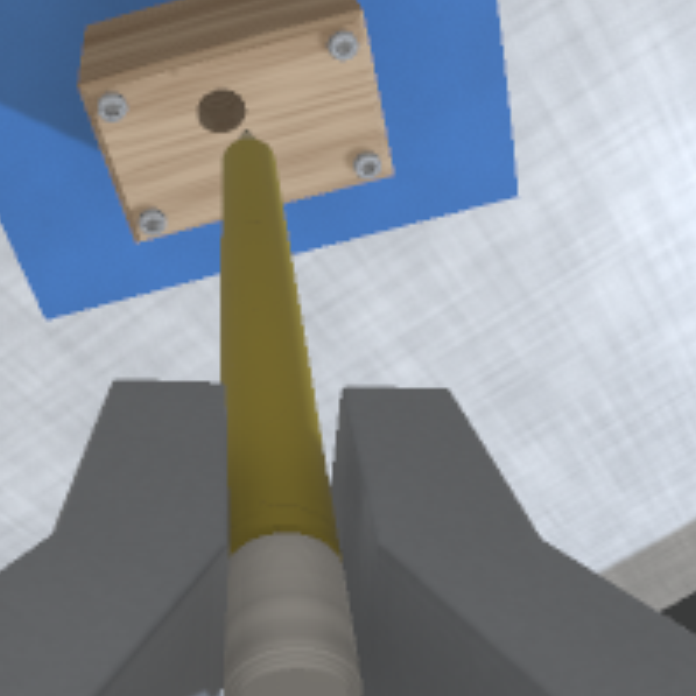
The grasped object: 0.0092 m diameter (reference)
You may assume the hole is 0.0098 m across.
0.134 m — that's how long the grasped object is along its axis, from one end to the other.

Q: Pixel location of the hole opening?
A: [221, 111]
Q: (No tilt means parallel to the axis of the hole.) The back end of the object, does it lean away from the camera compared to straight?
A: No
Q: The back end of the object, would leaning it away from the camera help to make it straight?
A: Yes
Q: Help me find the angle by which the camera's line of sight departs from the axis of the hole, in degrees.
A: 26°
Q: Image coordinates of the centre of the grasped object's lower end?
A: [246, 131]
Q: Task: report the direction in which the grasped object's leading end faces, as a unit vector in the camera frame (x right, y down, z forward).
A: [-0.05, -0.43, 0.90]
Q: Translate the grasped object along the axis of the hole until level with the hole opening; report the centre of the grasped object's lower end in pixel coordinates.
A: [241, 109]
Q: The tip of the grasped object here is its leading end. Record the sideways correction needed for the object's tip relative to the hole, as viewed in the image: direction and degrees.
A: Left, 3°
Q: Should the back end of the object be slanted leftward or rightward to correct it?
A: It should be slanted rightward.
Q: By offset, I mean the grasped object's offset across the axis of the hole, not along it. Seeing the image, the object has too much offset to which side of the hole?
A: The right
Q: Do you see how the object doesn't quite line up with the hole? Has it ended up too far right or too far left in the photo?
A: It's ended up too far right.
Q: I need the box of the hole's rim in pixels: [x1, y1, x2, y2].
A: [196, 89, 245, 133]
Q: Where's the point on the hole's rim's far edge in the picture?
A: [225, 133]
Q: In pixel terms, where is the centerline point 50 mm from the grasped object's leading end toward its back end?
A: [253, 227]
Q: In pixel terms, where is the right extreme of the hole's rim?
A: [245, 106]
